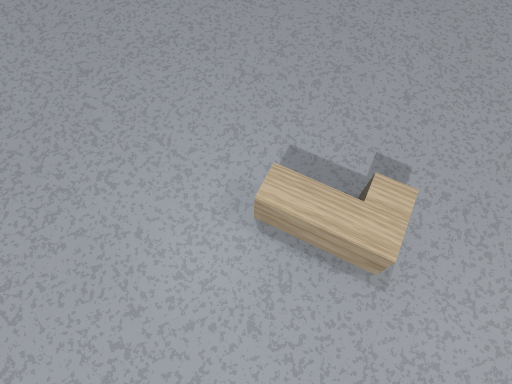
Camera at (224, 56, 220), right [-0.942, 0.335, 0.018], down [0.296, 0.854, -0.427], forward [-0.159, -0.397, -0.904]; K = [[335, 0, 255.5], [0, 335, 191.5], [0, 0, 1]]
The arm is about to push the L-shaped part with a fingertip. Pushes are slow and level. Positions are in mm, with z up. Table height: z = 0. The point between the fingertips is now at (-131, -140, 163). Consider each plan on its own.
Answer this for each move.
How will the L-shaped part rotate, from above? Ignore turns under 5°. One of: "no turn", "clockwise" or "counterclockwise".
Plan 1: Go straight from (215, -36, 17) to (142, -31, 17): clockwise
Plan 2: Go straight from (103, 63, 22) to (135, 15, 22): no turn
